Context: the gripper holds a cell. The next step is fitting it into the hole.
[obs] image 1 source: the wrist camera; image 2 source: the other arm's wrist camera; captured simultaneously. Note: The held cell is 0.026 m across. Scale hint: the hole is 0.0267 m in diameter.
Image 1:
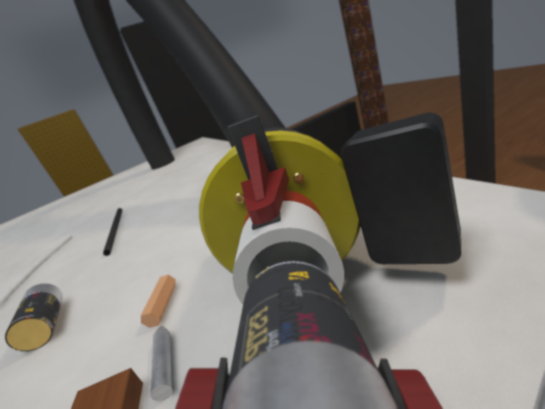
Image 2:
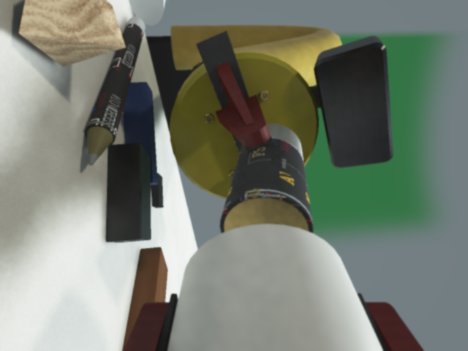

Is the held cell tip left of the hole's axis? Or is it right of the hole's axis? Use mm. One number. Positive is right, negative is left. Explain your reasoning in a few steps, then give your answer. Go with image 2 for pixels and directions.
Tip at (265, 231), hole at (262, 286)
Gap along the axis ≈ 17.4 mm
Pushed straight in, it lands at (273, 283)
Its miss has a component of 10.4 px right
Scale that way ≈ 4.5 px/mm
Offset = 10.4 / 4.5 = 2.3 mm
So: +2.3

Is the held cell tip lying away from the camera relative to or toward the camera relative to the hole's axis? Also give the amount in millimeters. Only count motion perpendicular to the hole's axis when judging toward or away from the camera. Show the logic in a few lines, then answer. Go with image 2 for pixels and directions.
Image 2: tip at (265, 231), hole at (262, 286)
Image 1: tip at (292, 306), hole at (288, 279)
Let g be the gap along the axis, d the offset away from image 2's camera, and s the offset to the right in image 2
s ≈ 2.3 mm
In image 2 it looks 14.1 mm out along the axis: 0.79 g - 0.62 d + 0.01 s = 14.1
In image 1 it looks 0.4 mm across the axis (right is positive): -1.0 d - 0.09 s = 0.4
Solving: g = 17.3 mm, d = -0.6 mm
So: Toward, 0.6 mm

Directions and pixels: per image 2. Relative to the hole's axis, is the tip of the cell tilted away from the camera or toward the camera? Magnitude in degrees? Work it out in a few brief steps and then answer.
Tip at (265, 231)
50 mm back along its center line: (271, 151)
If it were straight, that would be at (254, 156)
The difference has a component of 3.1 px toward the camera
At about 2.07 px/mm, that's 3.1 / 2.07 = 1.5 mm
Its back end leans asin(1.5 / 50) = 2° that way, so its tip points away from the camera
So: Away, 2°

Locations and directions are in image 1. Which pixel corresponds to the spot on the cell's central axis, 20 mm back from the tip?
(298, 355)

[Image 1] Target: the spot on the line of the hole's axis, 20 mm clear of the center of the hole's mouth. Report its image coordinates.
(292, 320)

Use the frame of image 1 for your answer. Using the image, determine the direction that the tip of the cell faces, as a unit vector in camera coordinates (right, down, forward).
[-0.01, -0.18, 0.98]

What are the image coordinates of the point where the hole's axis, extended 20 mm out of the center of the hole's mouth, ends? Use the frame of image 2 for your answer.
(256, 228)

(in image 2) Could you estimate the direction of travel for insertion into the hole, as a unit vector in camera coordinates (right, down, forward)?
[0.00, 0.50, -0.87]

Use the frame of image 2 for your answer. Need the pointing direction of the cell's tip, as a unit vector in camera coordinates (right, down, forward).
[-0.15, 0.54, -0.83]

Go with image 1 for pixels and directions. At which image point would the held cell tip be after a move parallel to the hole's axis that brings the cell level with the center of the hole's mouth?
(288, 272)
